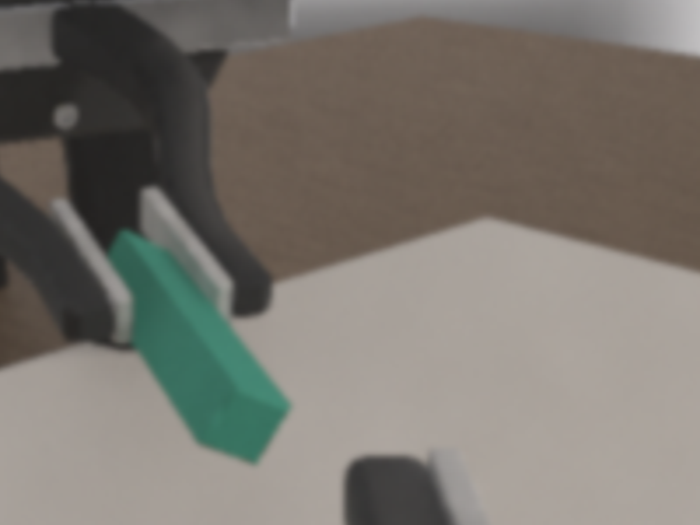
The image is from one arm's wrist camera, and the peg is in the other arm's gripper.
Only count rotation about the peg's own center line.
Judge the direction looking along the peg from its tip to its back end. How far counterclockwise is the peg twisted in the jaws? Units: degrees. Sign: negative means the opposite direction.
-31
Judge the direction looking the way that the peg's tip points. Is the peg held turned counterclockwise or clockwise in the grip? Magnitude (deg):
Counterclockwise, 31 degrees
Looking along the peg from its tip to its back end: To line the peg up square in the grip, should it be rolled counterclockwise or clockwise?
Counterclockwise
